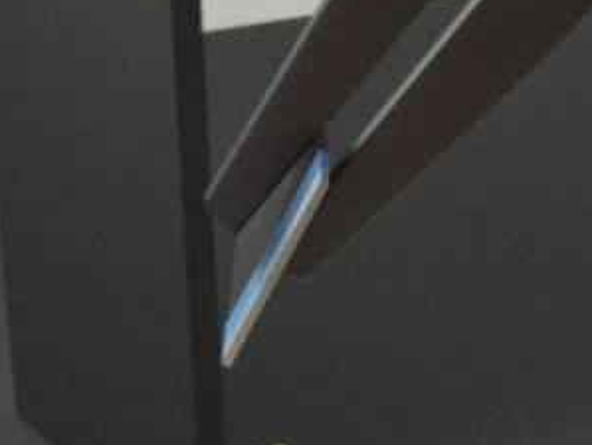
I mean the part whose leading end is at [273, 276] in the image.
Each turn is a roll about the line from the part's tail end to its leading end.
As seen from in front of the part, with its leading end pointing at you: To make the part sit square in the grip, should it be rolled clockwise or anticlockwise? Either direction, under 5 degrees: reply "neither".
clockwise

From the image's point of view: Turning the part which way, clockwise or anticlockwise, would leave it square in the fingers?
clockwise

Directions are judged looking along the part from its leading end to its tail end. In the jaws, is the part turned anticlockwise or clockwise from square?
anticlockwise

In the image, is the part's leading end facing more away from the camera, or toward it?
toward
